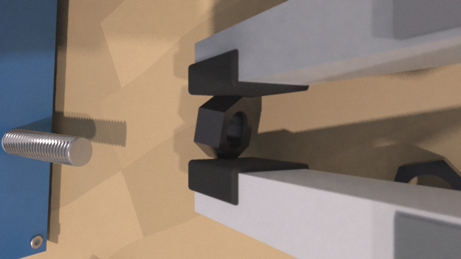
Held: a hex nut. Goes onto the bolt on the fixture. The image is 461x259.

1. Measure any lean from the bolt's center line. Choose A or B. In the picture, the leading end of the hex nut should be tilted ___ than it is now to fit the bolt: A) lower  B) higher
A
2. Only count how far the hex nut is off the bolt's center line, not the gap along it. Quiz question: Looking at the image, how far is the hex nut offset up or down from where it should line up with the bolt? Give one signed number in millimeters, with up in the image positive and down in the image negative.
+13.0 mm
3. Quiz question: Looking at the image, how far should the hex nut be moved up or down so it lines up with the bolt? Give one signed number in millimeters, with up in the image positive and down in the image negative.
-13.0 mm
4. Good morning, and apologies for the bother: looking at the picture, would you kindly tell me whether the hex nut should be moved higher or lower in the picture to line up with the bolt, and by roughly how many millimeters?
Lower, by 13.0 mm
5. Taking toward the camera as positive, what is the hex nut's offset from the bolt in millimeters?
-6.9 mm
